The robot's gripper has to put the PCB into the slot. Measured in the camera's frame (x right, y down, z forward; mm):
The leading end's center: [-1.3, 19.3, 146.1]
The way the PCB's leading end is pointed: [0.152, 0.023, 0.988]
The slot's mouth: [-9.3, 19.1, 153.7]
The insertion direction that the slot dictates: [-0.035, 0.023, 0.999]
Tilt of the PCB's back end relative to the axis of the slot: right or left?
Left
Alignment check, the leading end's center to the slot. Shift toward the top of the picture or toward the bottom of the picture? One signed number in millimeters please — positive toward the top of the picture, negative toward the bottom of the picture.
0
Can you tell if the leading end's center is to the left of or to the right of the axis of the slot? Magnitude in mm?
8 mm right
